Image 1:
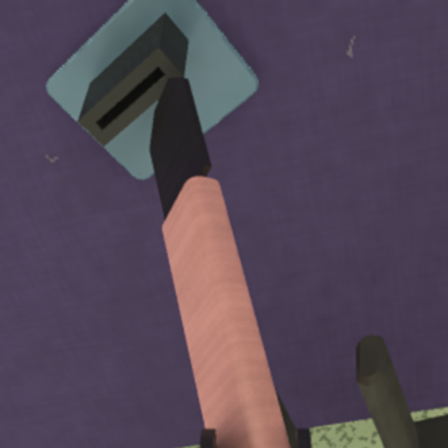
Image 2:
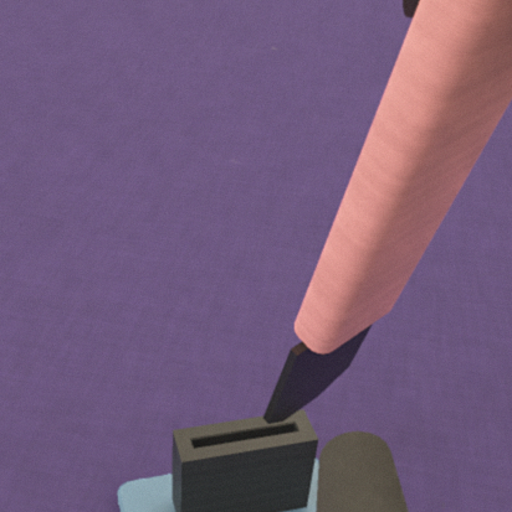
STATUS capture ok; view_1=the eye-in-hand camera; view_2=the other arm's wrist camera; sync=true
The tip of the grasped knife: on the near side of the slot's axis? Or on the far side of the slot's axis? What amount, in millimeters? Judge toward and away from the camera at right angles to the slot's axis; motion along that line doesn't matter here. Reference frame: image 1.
Near side, 8 mm
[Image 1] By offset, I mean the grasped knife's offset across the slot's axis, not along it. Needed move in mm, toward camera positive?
-8 mm
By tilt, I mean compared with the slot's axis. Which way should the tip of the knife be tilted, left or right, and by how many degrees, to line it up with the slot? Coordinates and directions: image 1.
Right, 17 degrees
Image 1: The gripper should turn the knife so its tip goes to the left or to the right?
So the tip goes to the right.
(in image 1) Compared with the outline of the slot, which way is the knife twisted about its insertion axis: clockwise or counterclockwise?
It's twisted counterclockwise.
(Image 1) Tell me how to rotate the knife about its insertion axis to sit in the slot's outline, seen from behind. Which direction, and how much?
Clockwise, 26 degrees
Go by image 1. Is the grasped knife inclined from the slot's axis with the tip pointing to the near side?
Yes
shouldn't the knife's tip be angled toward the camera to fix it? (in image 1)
no
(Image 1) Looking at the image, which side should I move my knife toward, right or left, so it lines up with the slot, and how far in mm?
Left, 9 mm
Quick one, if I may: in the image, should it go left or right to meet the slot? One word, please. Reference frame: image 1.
left
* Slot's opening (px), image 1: (129, 99)
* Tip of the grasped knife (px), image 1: (162, 94)
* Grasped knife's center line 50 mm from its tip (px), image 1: (197, 240)
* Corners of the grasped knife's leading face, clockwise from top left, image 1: (168, 77), (171, 78), (157, 111), (154, 110)
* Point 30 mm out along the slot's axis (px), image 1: (117, 154)
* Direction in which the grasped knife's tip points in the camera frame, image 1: [-0.22, -0.88, 0.41]
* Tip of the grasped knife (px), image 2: (299, 407)
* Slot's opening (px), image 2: (245, 434)
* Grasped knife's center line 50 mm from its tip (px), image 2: (359, 283)
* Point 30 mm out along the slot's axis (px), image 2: (253, 336)
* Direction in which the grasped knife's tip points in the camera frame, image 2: [-0.11, 0.55, 0.83]
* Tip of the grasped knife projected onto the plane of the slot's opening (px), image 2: (295, 434)
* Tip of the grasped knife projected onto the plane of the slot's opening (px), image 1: (165, 80)
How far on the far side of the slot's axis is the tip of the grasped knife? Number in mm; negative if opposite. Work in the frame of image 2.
+2
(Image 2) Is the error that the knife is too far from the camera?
Yes
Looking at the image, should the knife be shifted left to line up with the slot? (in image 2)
Yes
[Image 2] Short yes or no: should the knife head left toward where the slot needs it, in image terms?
Yes
